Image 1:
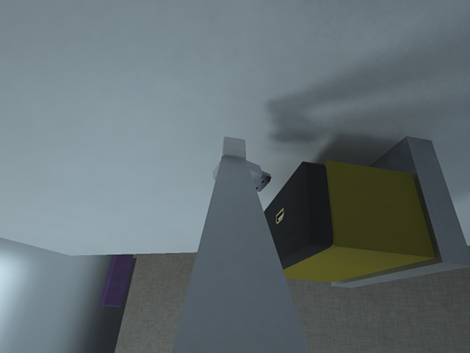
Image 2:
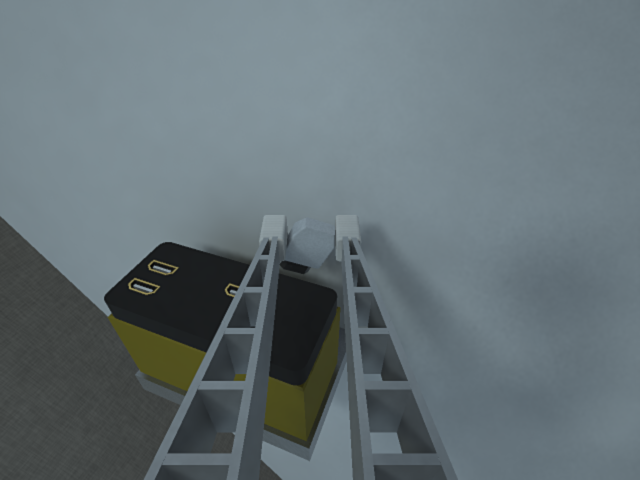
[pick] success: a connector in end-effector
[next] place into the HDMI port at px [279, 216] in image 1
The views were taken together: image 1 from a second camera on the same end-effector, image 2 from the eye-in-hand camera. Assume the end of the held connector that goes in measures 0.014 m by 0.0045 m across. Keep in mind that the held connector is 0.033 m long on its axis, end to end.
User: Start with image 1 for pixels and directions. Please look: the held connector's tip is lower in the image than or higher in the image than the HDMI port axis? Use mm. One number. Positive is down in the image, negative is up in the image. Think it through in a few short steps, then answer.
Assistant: Tip at (264, 184), HDMI port at (279, 216)
Gap along the axis ≈ 18.1 mm
Pushed straight in, it lands at (292, 188)
Its miss has a component of 29.7 px up in the image
Scale that way ≈ 1.55 px/mm
Offset = 29.7 / 1.55 = 19.2 mm
Answer: -19.2
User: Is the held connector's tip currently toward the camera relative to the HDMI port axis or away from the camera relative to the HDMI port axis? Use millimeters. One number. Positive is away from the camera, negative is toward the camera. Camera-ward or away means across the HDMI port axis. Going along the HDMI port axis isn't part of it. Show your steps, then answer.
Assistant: Image 1: tip at (264, 184), HDMI port at (279, 216)
Image 2: tip at (293, 267), HDMI port at (240, 292)
Let g be the gap along the axis, d the offset away from image 1's camera, and s the offset downward in image 1
s ≈ -19.2 mm
In image 1 it looks 11.1 mm out along the axis: 0.96 g + 0.3 d + 0.02 s = 11.1
In image 2 it looks 5.4 mm out along the axis: 0.68 g + 0.66 d - 0.33 s = 5.4
Solving: g = 18.3 mm, d = -20.3 mm
Answer: -20.3
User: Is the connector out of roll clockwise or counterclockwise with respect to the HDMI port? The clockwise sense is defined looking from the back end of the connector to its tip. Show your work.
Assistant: Across its tip, its midline runs from (257, 191) to (271, 176)
Matched to the HDMI port, that would run from (257, 188) to (272, 180)
So it's rolled about 21° counterclockwise
Answer: counterclockwise
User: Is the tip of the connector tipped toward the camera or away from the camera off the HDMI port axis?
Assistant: away
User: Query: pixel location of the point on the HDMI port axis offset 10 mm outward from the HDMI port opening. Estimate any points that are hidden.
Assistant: (265, 214)
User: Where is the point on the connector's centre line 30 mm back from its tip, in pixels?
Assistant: (222, 169)
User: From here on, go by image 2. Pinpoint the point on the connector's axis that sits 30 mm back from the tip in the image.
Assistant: (318, 230)
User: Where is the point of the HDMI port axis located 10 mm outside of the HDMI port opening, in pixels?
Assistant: (237, 278)
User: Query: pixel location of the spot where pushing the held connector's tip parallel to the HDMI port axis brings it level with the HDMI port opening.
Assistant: (295, 293)
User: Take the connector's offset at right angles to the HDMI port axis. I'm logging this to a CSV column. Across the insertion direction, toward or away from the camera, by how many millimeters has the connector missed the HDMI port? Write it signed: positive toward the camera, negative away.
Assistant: 6.4
